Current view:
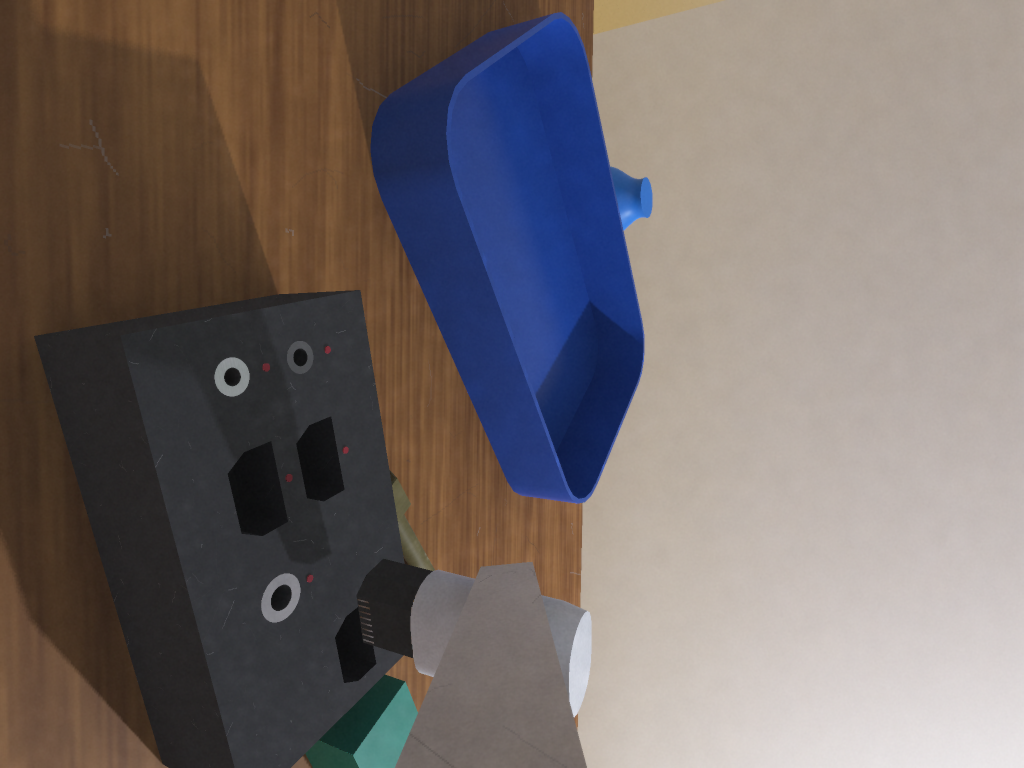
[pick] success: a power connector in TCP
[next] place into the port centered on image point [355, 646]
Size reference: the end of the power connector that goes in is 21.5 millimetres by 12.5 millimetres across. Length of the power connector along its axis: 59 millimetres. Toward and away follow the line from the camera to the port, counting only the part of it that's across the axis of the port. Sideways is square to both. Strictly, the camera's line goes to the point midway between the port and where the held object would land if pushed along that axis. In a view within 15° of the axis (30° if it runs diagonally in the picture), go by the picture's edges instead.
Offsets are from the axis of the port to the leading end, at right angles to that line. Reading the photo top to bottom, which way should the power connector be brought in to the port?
Toward the bottom

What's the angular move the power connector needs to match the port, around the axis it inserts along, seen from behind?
2.3 degrees clockwise

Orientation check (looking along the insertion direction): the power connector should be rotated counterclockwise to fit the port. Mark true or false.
False

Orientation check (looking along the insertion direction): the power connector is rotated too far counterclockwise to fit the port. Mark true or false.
True

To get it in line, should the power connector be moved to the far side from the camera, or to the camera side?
To the far side from the camera, 16.6 mm.

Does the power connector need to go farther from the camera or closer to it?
Farther from the camera, by 16.6 mm.

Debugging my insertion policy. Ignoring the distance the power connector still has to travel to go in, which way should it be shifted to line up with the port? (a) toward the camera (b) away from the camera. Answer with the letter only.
b

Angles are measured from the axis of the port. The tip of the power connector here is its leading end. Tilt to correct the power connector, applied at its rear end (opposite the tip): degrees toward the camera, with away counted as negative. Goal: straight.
7.4°
